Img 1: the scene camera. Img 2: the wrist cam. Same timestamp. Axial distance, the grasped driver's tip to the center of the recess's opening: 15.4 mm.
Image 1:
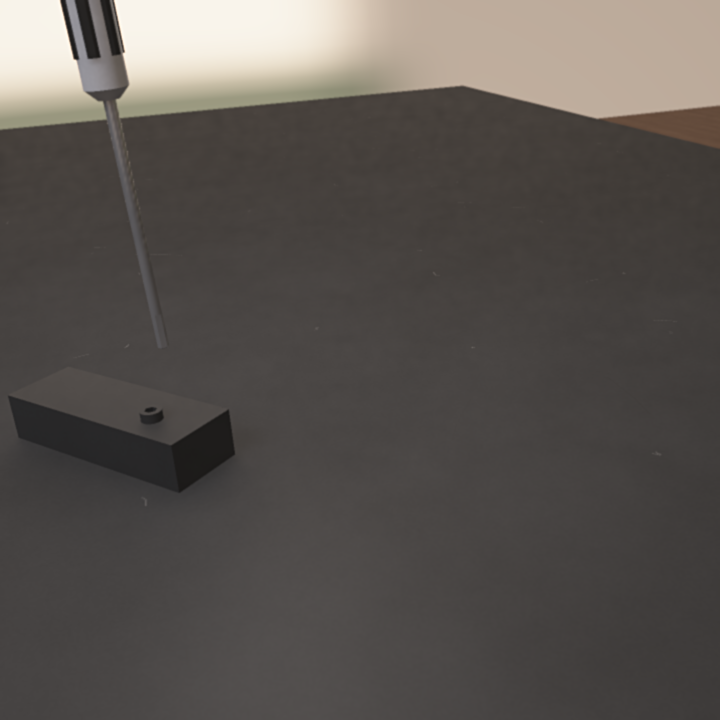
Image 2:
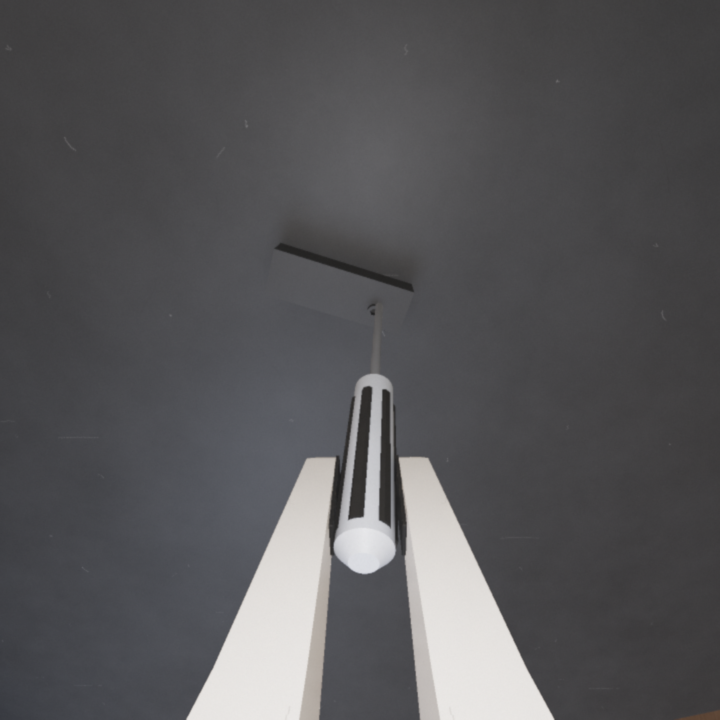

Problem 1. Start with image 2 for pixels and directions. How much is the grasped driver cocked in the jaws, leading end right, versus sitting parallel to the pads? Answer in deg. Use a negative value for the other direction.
3
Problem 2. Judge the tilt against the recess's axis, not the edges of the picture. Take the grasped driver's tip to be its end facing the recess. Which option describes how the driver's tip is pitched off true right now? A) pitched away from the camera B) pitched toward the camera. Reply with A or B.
B
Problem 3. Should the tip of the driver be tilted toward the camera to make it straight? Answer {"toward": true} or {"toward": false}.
{"toward": false}
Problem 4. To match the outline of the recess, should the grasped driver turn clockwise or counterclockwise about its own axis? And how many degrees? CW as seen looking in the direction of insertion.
Can't tell exactly from this view: probably between 26° clockwise and 6° counterclockwise. A closer look or another angle would help.
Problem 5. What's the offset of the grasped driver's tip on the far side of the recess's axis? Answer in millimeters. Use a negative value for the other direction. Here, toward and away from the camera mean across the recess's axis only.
-8.5
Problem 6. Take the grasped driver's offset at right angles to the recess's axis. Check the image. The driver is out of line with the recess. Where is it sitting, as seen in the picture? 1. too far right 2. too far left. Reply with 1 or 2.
1
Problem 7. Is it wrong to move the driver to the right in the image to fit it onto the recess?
Yes
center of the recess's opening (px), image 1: (150, 409)
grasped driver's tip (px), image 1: (163, 346)
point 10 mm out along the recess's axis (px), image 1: (144, 376)
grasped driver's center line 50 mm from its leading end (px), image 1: (124, 166)
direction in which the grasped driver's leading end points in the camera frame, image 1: [0.10, 0.90, 0.42]
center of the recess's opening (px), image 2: (373, 312)
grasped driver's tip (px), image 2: (379, 305)
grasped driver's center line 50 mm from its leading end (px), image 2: (375, 359)
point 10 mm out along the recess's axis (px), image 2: (373, 319)
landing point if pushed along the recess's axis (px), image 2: (378, 295)
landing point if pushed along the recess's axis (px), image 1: (172, 396)
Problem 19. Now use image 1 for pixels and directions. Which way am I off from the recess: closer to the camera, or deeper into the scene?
Deeper into the scene.
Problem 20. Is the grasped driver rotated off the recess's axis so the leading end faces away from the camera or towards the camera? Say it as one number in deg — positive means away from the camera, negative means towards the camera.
1
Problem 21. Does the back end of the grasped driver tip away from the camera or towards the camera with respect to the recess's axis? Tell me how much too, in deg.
towards, 1°
